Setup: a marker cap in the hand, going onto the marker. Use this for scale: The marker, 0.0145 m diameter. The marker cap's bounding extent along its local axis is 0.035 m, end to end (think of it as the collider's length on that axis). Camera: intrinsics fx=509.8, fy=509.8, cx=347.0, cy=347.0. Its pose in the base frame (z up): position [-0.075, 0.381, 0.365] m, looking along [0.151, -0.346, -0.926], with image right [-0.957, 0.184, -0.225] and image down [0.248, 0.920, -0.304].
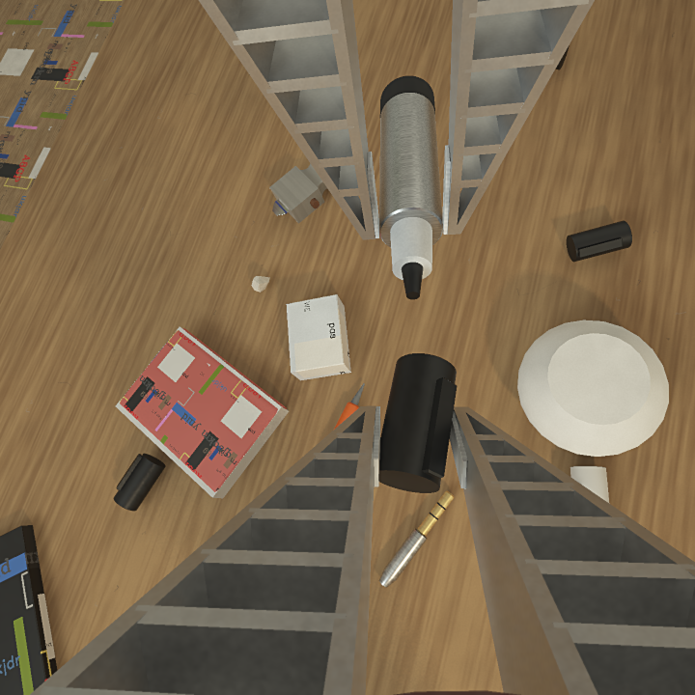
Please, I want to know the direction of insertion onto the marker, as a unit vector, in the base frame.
[-0.18, -0.96, -0.21]
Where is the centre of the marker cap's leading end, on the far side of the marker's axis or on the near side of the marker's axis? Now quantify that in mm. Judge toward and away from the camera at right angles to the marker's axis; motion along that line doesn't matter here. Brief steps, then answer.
Leading end at x=426, y=368, marker at x=413, y=295
Gap along the axis ≈ 25.6 mm
Pushed straight on, it lands at x=423, y=297
Its miss has a component of 2.7 px to the far side
Scale that way ≈ 1.84 px/mm
Offset = 2.7 / 1.84 = 1.5 mm
So: 1.5 mm to the far side
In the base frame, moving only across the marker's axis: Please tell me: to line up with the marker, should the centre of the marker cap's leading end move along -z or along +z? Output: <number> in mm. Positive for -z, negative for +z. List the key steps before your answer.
Move right ≈ -3.2 mm, along [-0.98, 0.20, -0.08]
Move to the far side ≈ -1.5 mm, along [0.12, 0.19, -0.97]
z: -3.2 × -0.08 + -1.5 × -0.97 = 1.7 mm
So: -1.7
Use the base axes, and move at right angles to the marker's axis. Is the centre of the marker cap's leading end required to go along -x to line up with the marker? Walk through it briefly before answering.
Move right ≈ -3.2 mm, along [-0.98, 0.20, -0.08]
Move to the far side ≈ -1.5 mm, along [0.12, 0.19, -0.97]
x: -3.2 × -0.98 + -1.5 × 0.12 = 3.0 mm
So: no
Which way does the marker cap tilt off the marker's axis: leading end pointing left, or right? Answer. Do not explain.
right
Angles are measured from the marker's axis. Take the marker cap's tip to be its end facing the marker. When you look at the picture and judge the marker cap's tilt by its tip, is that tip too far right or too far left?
The tip is too far right.
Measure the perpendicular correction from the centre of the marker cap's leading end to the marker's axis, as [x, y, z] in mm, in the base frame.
[2.9, -0.9, 1.7]
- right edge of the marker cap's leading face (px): x=456, y=372
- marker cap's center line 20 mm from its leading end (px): x=414, y=430
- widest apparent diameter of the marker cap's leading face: 61 px
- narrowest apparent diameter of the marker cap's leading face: 28 px
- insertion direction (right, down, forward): [0.04, -0.86, 0.50]
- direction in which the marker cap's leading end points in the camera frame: [0.23, -0.85, 0.47]
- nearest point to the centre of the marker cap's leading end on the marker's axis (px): x=415, y=366
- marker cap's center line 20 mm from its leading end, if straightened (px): x=428, y=431
